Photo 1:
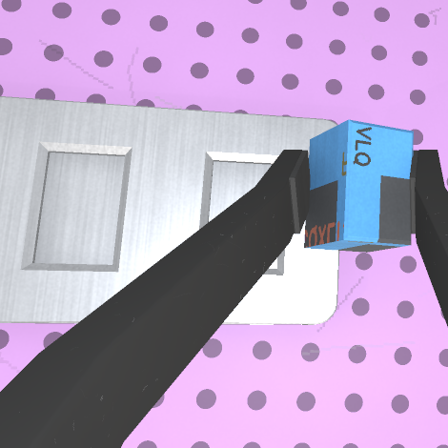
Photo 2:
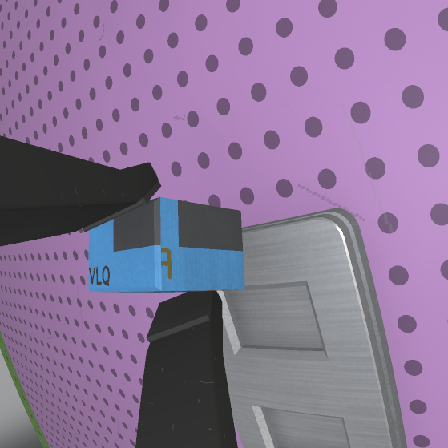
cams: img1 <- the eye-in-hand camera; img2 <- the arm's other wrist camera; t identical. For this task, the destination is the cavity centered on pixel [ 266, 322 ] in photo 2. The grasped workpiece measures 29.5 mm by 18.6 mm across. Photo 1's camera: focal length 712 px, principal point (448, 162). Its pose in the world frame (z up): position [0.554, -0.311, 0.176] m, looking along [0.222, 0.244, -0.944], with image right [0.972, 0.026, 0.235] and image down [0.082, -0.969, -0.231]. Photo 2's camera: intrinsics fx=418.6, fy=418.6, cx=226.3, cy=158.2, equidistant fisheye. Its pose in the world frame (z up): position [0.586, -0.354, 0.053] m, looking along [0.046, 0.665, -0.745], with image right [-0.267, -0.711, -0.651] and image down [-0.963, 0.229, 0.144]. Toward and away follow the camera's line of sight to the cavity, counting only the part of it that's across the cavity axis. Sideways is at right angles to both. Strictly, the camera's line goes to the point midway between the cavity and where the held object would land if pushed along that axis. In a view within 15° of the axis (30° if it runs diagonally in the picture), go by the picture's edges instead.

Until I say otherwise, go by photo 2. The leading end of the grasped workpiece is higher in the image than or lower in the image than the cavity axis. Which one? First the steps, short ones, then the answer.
Leading end at (202, 255), cavity at (266, 322)
Gap along the axis ≈ 12.1 mm
Pushed straight in, it lands at (232, 242)
Its miss has a component of 87.1 px toward the top of the picture
Scale that way ≈ 3.54 px/mm
Offset = 87.1 / 3.54 = 24.6 mm
Answer: Higher
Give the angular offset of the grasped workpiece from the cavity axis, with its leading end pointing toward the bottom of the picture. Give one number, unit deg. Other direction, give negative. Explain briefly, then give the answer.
Leading end at (202, 255)
20 mm back along its center line: (138, 251)
If it were straight, that would be at (142, 281)
The difference has a component of 27.6 px toward the top of the picture
At about 4.34 px/mm, that's 27.6 / 4.34 = 6.4 mm
Its tail end leans asin(6.4 / 20) = 19° that way, so its leading end points toward the bottom of the picture
Answer: 19
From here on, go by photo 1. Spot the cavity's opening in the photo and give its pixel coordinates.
(244, 212)
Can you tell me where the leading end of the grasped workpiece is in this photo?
(337, 196)
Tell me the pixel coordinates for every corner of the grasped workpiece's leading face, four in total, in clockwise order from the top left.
(311, 143), (366, 152), (362, 249), (306, 245)
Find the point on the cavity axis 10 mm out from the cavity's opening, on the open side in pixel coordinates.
(243, 206)
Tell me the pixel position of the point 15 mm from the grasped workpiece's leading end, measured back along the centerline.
(362, 188)
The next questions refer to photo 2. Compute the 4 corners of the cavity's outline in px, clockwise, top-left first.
(219, 293), (302, 288), (320, 354), (237, 350)
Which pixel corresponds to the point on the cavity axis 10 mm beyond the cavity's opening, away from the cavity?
(244, 338)
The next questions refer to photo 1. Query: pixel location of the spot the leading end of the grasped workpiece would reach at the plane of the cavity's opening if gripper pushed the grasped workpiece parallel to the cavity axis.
(333, 204)
